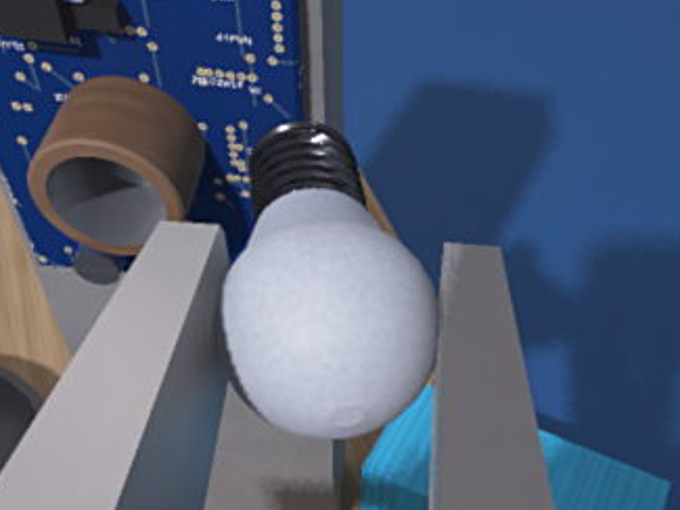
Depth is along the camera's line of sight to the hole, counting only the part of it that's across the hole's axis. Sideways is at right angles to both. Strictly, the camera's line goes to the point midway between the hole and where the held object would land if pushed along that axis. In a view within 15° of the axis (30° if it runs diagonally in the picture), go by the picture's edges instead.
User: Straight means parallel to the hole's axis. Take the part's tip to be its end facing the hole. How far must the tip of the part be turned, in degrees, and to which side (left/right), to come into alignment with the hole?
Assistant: 11.8 degrees, right
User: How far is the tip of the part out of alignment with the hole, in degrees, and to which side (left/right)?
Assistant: 11.8 degrees, left
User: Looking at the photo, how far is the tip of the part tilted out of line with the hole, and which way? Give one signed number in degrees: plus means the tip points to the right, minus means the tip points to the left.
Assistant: -11.8°
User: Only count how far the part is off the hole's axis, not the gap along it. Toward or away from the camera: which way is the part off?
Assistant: Toward the camera
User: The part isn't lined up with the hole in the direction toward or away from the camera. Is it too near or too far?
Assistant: Too near
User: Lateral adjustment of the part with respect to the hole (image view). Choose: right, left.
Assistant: Left
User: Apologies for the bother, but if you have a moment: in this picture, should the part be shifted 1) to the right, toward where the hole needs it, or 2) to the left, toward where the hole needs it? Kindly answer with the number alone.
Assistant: 2
